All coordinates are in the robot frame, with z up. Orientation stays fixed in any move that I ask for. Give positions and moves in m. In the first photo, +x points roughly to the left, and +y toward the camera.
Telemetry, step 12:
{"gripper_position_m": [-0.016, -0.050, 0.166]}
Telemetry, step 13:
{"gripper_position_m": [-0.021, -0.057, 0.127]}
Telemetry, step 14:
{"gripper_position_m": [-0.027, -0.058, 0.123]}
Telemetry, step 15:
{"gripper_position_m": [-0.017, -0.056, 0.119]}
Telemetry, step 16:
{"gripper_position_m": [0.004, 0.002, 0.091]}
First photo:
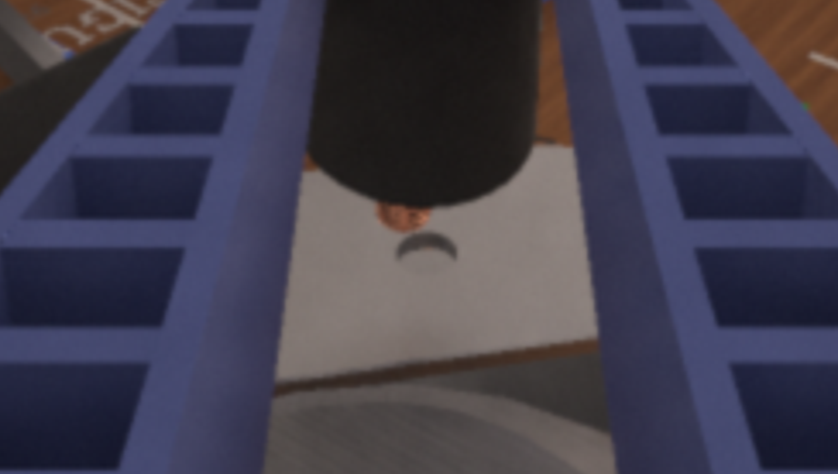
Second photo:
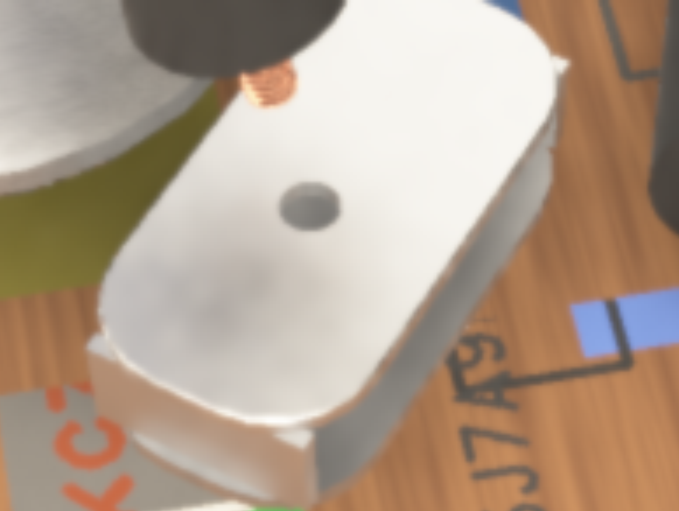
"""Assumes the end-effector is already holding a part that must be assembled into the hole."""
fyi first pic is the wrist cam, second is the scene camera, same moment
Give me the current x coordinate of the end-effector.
0.004

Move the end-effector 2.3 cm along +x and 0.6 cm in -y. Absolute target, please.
[0.027, -0.004, 0.091]

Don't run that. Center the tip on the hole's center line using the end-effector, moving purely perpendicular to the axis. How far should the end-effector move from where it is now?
[-0.004, -0.009, 0.000]

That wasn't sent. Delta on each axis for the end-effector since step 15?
[0.021, 0.058, -0.028]
